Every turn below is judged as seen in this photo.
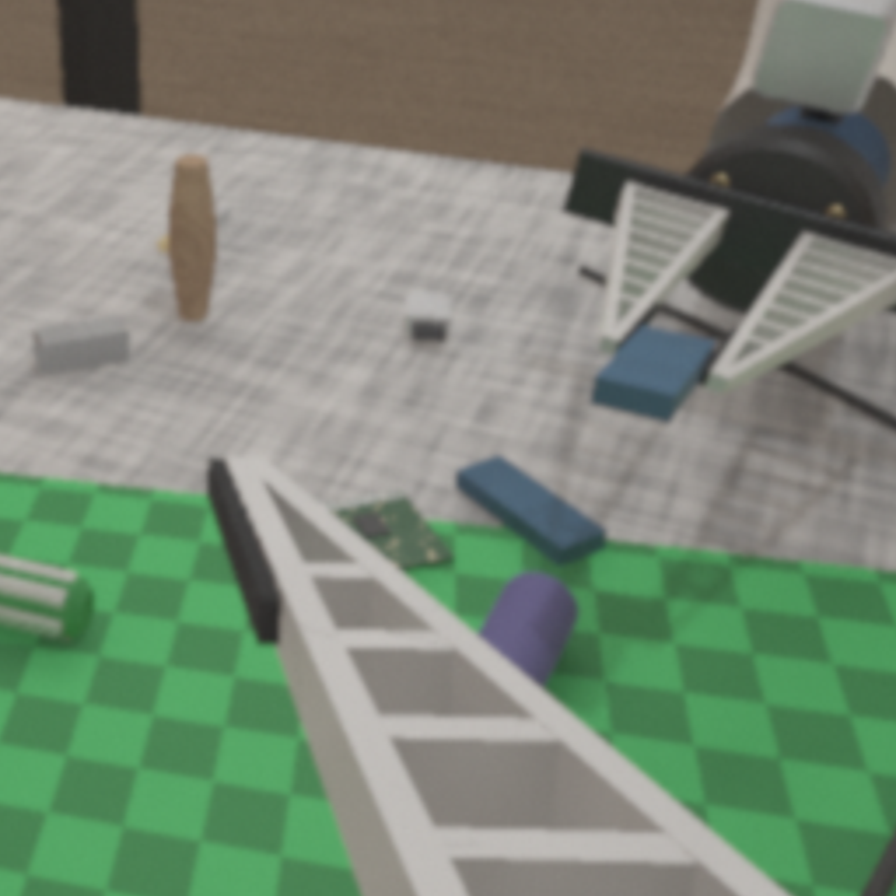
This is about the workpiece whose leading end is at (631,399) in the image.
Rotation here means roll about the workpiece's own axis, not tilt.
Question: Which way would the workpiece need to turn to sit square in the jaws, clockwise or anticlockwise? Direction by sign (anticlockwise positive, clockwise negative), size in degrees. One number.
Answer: -7.1
